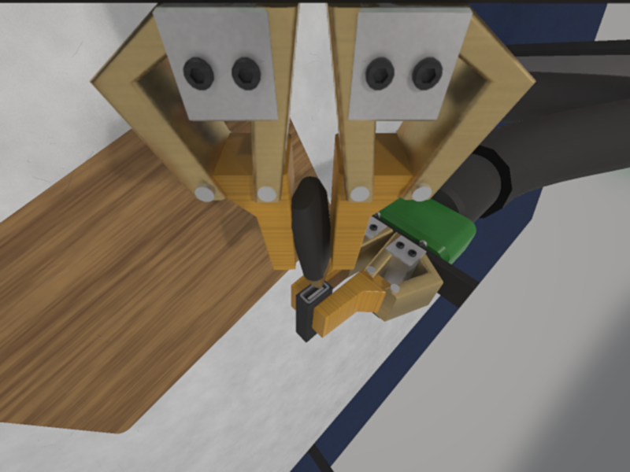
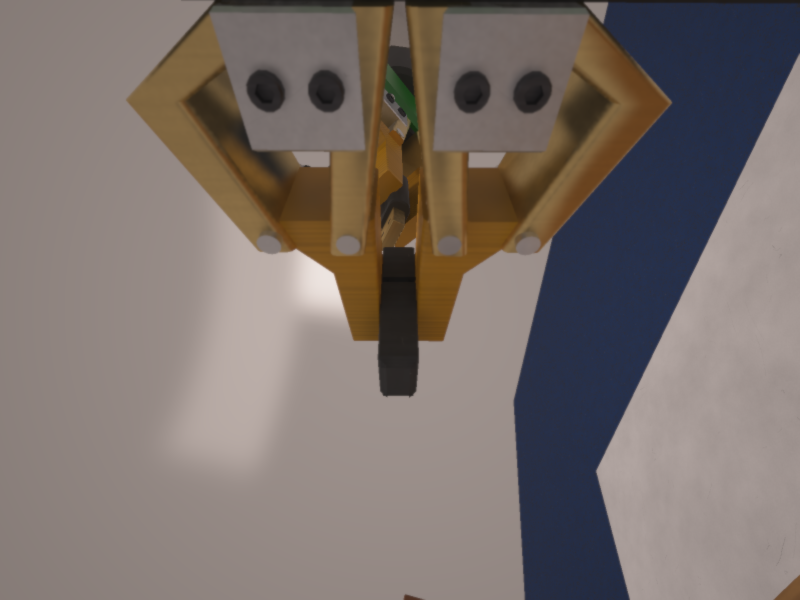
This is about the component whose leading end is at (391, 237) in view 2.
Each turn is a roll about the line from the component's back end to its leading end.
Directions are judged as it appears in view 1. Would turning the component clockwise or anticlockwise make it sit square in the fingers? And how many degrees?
21° anticlockwise
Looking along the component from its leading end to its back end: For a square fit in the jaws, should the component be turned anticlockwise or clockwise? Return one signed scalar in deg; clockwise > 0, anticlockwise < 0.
21
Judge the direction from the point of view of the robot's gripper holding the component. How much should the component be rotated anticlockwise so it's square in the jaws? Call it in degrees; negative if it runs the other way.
21
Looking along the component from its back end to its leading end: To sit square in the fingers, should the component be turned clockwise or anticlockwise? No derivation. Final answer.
anticlockwise
